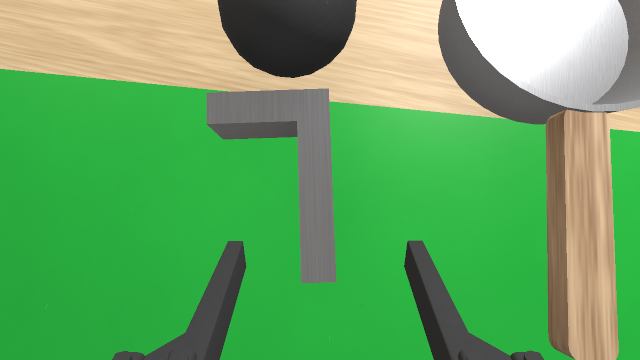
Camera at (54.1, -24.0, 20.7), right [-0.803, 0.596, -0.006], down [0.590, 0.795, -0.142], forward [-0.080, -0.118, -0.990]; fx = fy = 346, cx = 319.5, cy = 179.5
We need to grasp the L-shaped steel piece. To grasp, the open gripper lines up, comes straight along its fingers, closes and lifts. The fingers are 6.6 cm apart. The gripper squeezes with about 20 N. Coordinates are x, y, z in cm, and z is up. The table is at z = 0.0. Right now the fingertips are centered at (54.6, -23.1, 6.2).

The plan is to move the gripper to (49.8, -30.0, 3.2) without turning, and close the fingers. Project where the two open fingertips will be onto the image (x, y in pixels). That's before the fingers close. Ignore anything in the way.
(257, 89) and (382, 88)

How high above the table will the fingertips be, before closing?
3.2 cm

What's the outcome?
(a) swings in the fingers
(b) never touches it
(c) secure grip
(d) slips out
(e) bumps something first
e
